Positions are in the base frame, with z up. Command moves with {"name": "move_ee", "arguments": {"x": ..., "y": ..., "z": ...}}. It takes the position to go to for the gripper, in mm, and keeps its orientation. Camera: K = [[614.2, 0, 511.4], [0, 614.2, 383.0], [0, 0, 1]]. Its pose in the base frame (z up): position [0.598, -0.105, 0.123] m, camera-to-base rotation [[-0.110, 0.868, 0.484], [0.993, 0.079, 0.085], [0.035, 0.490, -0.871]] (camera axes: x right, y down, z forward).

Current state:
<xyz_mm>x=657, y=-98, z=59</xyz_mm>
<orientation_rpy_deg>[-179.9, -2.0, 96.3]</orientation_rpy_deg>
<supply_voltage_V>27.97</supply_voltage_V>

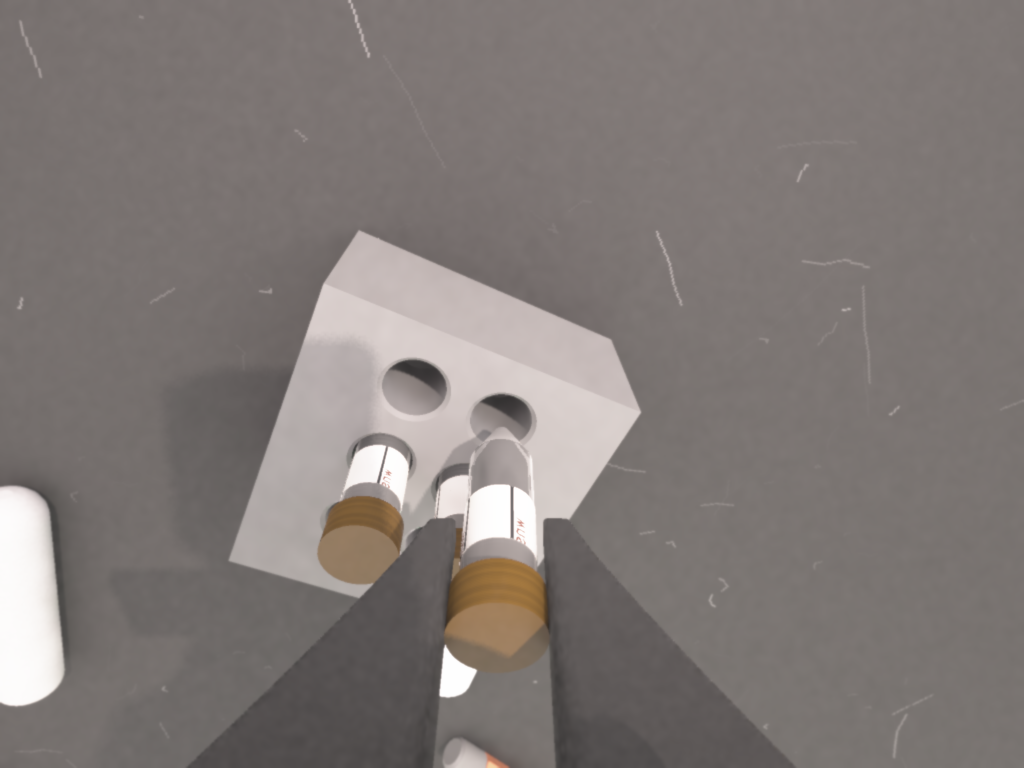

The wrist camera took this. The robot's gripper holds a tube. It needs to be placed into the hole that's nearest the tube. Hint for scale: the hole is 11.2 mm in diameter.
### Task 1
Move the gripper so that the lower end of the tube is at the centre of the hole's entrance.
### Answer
{"name": "move_ee", "arguments": {"x": 657, "y": -98, "z": 56}}
